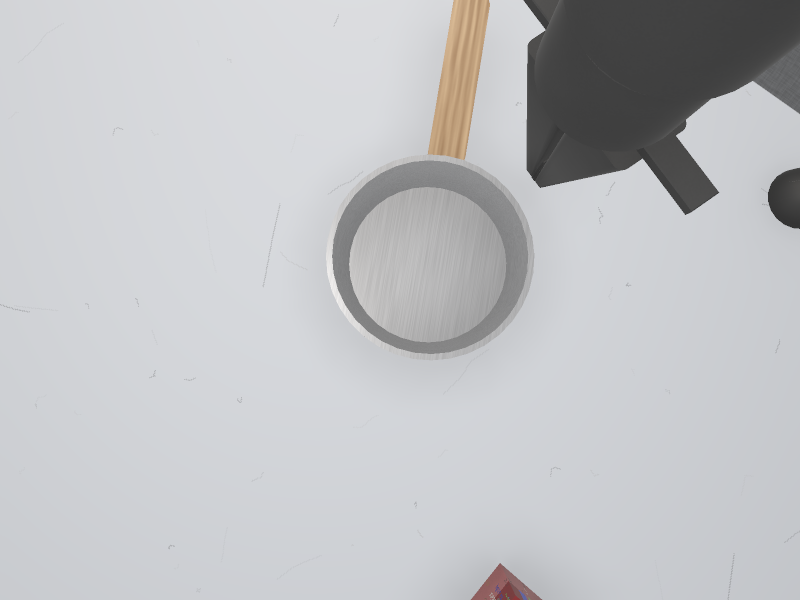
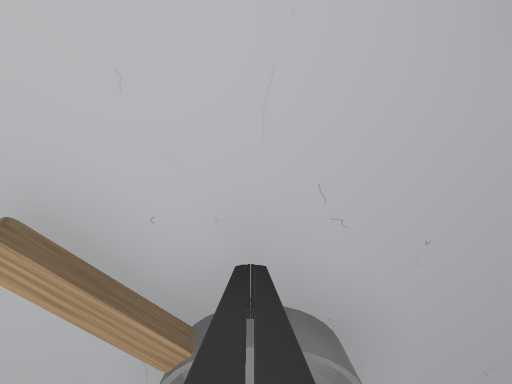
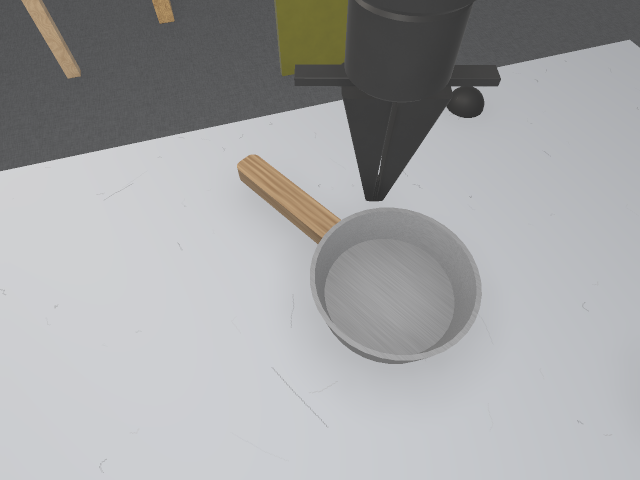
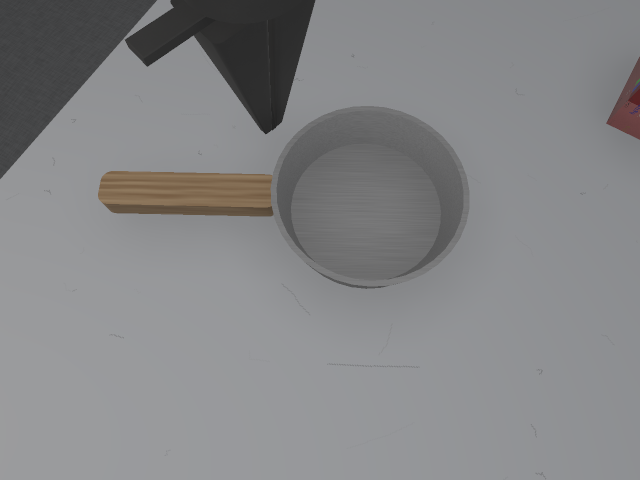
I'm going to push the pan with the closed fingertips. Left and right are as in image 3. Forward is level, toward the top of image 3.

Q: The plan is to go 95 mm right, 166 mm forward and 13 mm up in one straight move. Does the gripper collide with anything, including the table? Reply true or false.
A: false
